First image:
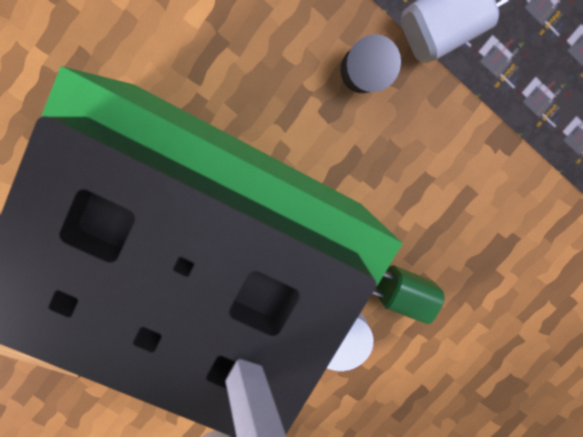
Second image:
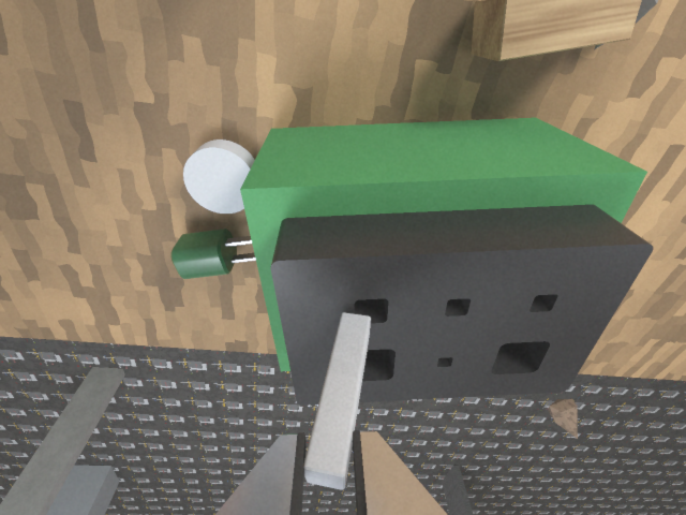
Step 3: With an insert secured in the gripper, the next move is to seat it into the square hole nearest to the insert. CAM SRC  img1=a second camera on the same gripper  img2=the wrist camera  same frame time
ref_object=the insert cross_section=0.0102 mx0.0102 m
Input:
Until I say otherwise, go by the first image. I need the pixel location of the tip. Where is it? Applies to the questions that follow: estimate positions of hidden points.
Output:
(244, 373)

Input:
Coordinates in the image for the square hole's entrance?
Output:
(226, 373)

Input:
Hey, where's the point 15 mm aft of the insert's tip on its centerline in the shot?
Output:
(251, 402)

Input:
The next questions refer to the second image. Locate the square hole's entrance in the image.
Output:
(371, 311)

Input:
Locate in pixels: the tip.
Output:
(355, 322)

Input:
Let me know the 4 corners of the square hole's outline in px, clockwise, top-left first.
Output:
(354, 300), (388, 298), (387, 322), (354, 324)

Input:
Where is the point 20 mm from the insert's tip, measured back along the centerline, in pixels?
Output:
(345, 373)

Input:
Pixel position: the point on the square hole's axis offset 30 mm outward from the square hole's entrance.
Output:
(382, 389)

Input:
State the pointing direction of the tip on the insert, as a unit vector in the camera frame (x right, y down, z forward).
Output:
[0.19, -0.63, 0.75]

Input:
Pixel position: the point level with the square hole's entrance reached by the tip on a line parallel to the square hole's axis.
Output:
(355, 319)

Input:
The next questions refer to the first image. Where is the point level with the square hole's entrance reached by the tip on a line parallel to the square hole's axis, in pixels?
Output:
(244, 371)

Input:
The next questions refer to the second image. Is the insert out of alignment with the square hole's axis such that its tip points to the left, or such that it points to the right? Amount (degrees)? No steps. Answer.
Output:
right, 13°

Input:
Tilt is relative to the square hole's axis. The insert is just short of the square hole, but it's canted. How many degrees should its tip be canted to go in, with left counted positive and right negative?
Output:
+13°

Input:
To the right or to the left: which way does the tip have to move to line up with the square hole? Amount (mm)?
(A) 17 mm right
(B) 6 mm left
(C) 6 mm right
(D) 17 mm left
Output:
C

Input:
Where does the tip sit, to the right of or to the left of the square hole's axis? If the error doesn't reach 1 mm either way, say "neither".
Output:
left

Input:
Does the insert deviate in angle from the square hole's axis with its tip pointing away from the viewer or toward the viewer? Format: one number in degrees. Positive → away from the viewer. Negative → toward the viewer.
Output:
-3

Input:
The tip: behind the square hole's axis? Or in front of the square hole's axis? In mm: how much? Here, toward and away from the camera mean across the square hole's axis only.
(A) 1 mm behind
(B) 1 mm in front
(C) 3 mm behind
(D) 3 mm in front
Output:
C

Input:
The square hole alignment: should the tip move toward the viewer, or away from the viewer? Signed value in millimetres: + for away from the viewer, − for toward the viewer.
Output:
-3

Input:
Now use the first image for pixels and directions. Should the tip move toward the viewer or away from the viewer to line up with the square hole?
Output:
away

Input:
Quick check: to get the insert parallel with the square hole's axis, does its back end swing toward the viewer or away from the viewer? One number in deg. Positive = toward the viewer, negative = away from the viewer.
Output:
0
